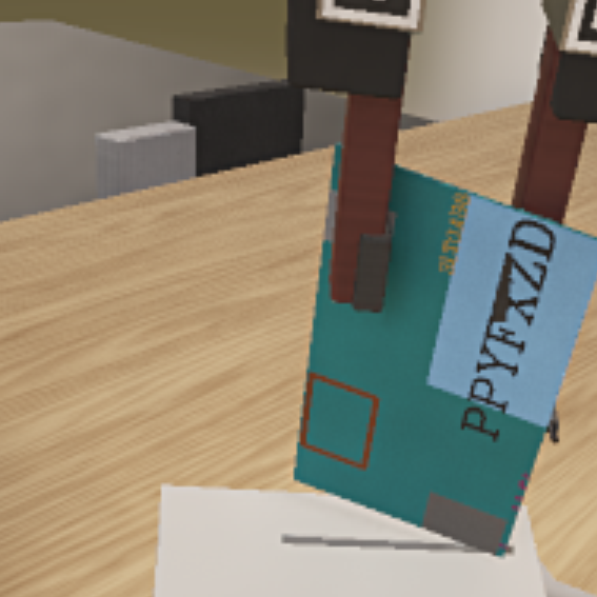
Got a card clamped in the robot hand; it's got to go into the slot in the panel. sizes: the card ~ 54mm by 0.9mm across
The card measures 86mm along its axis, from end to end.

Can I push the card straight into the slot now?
No. Tilt the card's back end 2 deg left and 4 deg away from the camera, pivoting on its tip. Turn it 24 deg counterclockwise, as seen from its back end. Move the card 1.7 mm right and 5.5 mm towards the camera. Then slide it straight in.

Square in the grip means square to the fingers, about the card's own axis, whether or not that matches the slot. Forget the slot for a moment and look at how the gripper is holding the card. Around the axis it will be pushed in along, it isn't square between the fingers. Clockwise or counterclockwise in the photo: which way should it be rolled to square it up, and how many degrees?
counterclockwise, 24 degrees

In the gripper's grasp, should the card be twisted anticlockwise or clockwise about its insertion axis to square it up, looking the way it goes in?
Anticlockwise

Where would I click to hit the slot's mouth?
(400, 544)

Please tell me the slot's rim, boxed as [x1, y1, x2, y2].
[282, 534, 514, 553]

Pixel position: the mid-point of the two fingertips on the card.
(434, 301)

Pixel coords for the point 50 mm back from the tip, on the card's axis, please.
(436, 350)

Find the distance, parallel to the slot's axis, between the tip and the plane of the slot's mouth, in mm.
3.1 mm

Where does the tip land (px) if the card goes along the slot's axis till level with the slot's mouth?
(396, 528)

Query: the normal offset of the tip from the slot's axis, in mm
5.7 mm
